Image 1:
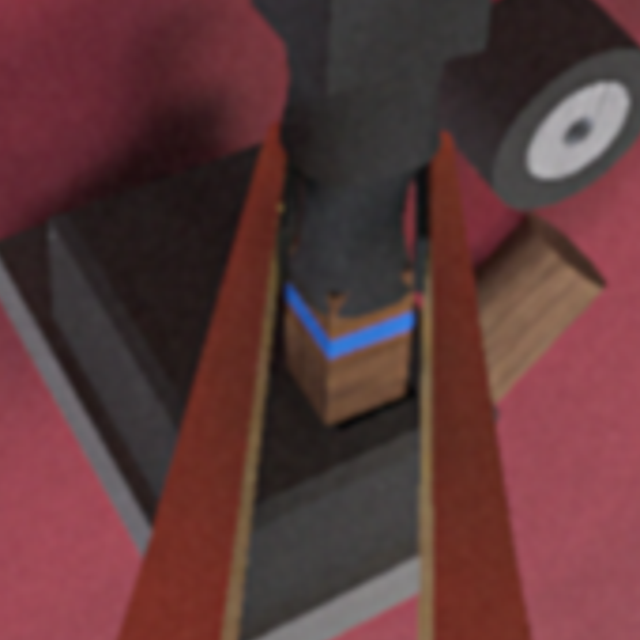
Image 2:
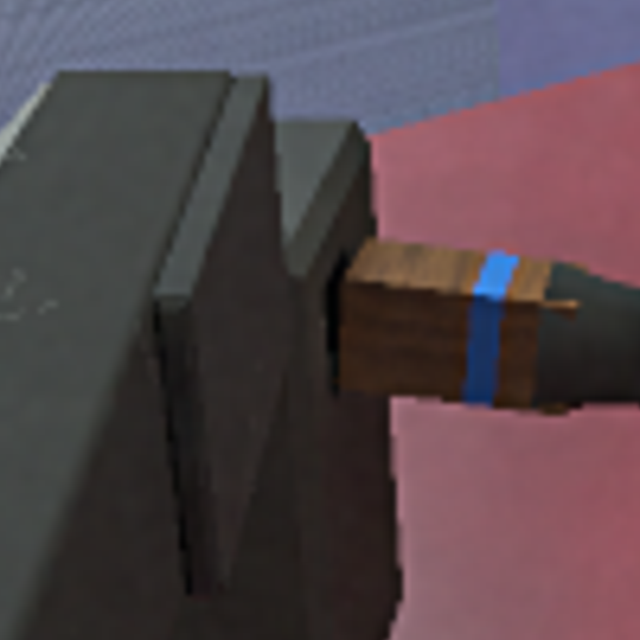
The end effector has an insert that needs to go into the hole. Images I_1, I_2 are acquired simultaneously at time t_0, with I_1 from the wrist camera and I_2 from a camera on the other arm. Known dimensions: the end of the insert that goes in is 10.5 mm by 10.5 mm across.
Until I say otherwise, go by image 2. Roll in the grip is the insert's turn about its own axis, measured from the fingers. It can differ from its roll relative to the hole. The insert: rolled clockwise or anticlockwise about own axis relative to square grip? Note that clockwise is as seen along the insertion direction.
Anticlockwise
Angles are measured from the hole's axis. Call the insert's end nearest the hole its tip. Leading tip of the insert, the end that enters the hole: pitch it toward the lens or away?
Away
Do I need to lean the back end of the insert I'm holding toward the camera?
Yes.
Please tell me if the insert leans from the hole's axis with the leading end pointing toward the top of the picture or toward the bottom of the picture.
Up
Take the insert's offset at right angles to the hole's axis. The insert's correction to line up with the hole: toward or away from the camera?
Toward
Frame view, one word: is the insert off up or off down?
up
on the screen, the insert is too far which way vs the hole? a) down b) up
b
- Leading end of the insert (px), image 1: [344, 381]
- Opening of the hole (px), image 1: [355, 379]
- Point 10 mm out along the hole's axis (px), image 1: [363, 327]
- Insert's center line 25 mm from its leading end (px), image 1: [354, 223]
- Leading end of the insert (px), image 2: [351, 311]
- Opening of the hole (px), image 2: [339, 321]
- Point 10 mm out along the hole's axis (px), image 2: [451, 322]
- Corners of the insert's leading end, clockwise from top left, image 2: [365, 241], [358, 342], [337, 384], [343, 279]
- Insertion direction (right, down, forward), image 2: [-1.00, -0.01, 0.06]
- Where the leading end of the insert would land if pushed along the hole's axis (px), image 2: [342, 311]
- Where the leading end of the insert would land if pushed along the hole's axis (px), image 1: [343, 385]
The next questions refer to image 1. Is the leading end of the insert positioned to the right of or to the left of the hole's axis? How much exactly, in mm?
1.2 mm left
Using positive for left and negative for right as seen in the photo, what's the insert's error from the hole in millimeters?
+1.2 mm
